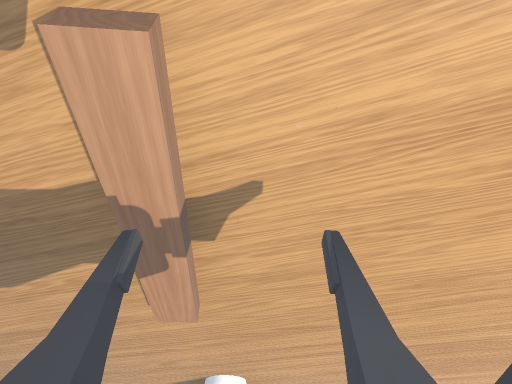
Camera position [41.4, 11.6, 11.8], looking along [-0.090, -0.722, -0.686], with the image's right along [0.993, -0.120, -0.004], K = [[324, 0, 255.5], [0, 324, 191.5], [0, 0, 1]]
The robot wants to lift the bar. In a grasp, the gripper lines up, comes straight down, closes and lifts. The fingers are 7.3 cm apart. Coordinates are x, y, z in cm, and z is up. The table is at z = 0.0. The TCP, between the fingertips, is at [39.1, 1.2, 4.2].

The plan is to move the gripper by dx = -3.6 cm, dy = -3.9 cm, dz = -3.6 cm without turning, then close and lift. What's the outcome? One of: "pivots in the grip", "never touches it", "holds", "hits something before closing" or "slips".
holds
